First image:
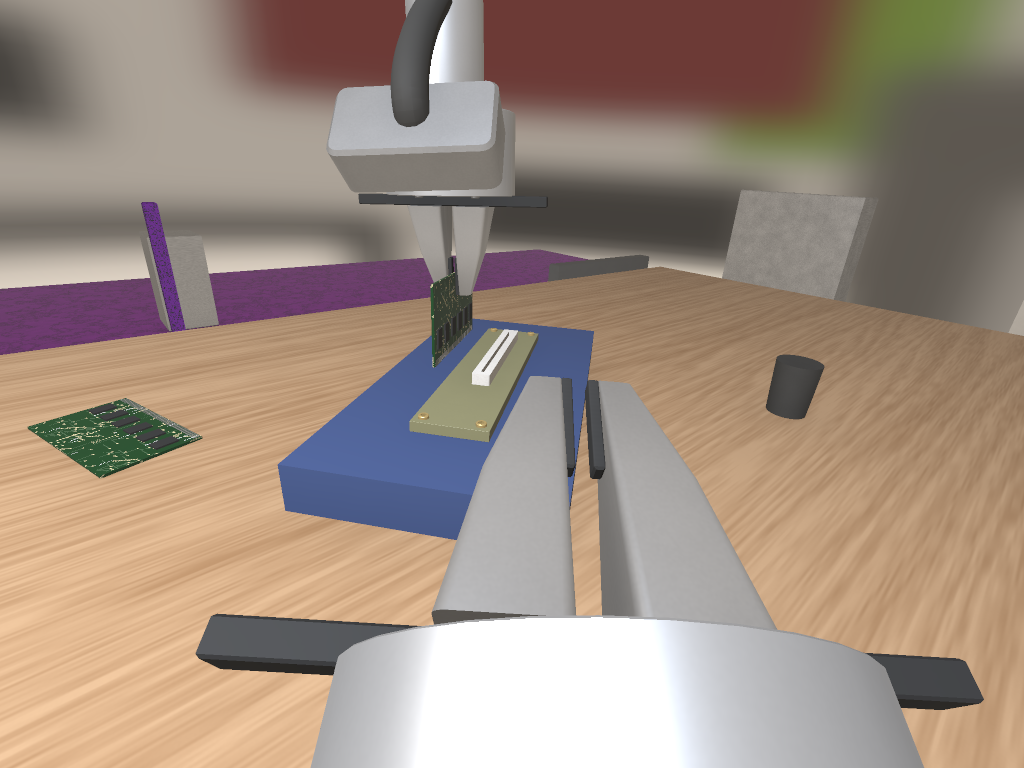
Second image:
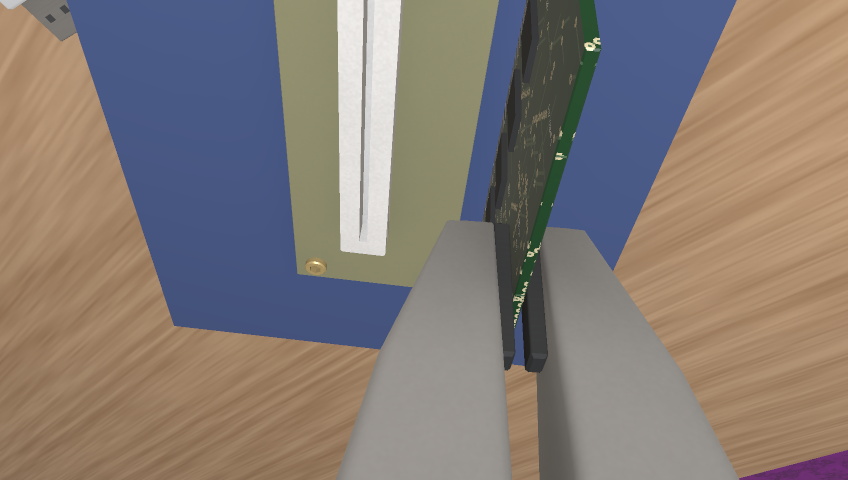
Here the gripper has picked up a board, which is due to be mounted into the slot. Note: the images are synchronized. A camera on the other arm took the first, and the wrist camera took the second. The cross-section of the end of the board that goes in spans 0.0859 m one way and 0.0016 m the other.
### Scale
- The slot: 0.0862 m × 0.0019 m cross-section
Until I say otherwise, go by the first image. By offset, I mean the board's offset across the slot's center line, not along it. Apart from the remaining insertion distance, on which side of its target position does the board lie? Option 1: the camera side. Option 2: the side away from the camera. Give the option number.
1
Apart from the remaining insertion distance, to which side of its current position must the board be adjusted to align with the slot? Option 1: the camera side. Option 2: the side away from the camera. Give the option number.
2
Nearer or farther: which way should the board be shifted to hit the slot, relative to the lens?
Farther
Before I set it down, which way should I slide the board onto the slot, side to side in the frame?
Right
